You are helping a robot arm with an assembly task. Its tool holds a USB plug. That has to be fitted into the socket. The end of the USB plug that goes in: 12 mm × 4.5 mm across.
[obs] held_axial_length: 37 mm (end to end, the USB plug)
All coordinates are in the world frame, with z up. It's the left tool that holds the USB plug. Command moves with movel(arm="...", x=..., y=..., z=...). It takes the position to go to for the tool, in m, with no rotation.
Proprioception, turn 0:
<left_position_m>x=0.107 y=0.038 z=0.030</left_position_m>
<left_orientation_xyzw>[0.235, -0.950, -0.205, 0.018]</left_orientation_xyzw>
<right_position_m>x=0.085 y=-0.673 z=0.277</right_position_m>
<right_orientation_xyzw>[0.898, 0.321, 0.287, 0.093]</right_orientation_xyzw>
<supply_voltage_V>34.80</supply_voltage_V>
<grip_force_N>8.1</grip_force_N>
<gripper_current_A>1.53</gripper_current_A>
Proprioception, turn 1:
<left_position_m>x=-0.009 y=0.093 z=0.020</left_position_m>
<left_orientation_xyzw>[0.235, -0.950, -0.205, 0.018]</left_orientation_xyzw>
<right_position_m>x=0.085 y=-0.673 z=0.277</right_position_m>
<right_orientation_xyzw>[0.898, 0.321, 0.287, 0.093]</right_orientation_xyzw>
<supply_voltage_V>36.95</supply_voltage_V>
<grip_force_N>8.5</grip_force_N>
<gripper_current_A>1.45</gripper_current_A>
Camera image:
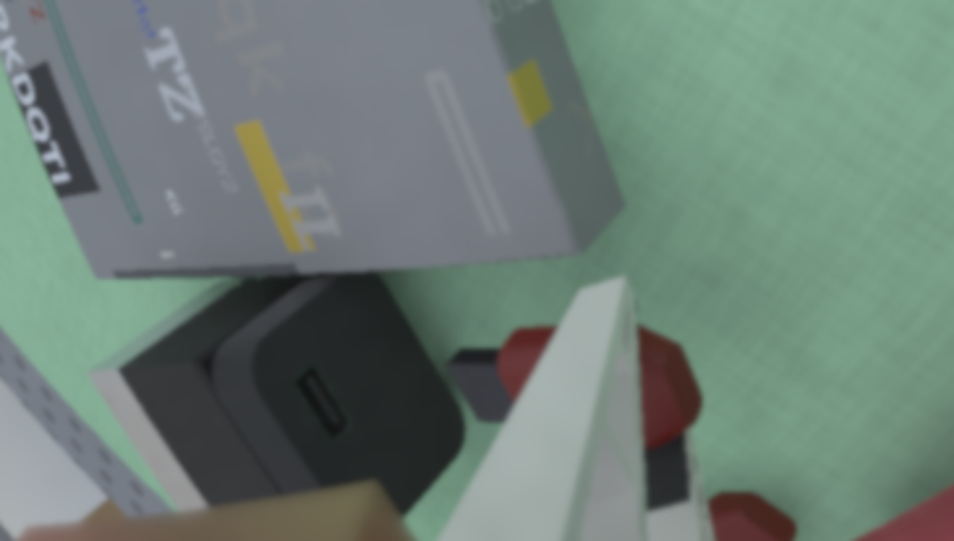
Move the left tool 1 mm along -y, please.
movel(arm="left", x=-0.009, y=0.092, z=0.020)
